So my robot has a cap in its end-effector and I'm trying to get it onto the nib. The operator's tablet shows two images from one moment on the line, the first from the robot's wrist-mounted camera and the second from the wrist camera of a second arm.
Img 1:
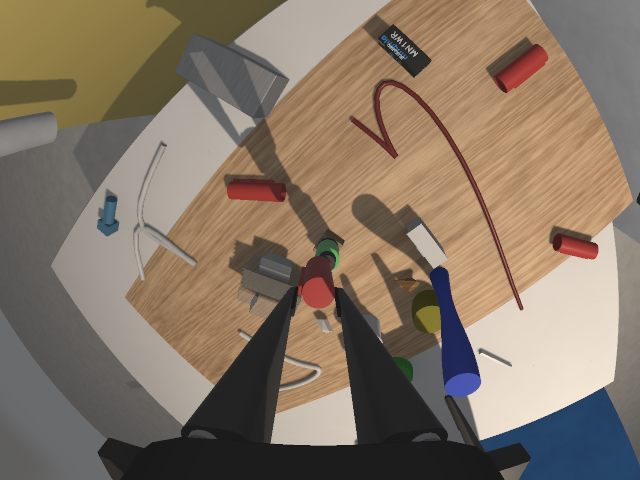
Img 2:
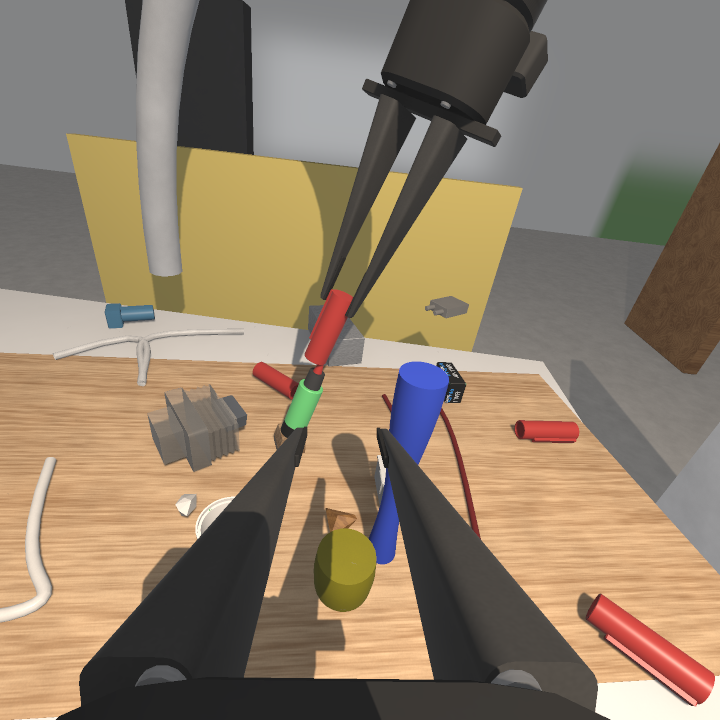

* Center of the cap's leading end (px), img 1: [318, 268]
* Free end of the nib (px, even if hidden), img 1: [326, 266]
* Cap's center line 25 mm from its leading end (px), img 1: [318, 278]
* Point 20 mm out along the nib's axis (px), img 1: [326, 274]
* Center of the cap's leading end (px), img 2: [315, 358]
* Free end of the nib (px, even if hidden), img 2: [321, 362]
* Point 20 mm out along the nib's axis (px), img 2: [331, 339]
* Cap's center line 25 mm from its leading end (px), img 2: [328, 329]
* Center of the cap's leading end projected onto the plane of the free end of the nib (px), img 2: [314, 359]
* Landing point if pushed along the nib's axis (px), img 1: [318, 268]
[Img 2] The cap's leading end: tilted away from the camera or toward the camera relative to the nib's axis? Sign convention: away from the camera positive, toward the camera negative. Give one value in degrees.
1
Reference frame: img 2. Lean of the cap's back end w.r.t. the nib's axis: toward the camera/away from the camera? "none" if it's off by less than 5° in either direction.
none
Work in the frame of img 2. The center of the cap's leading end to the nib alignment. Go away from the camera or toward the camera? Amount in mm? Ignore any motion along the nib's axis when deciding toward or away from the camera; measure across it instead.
Toward, 1.7 mm
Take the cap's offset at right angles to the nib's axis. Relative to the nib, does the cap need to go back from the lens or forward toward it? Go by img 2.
Forward toward the lens, 1.7 mm.
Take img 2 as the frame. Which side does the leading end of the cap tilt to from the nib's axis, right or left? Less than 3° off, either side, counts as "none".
none
